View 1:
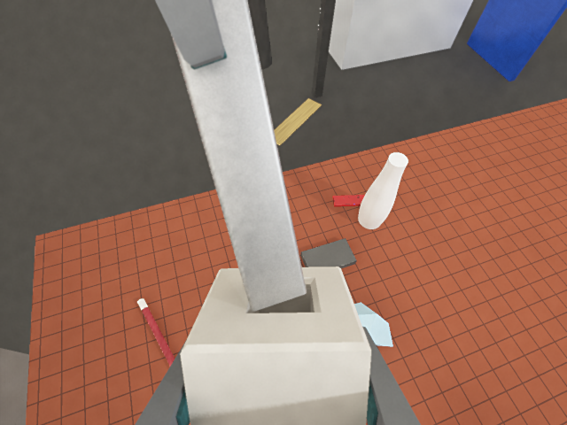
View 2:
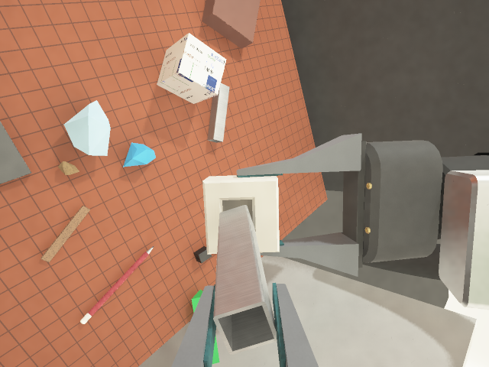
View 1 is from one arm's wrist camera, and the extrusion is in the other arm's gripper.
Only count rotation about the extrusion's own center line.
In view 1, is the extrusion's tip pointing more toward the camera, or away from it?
away

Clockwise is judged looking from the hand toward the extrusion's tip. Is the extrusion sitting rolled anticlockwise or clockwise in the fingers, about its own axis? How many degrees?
anticlockwise, 15°

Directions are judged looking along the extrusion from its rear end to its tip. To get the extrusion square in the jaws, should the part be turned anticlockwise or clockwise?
clockwise
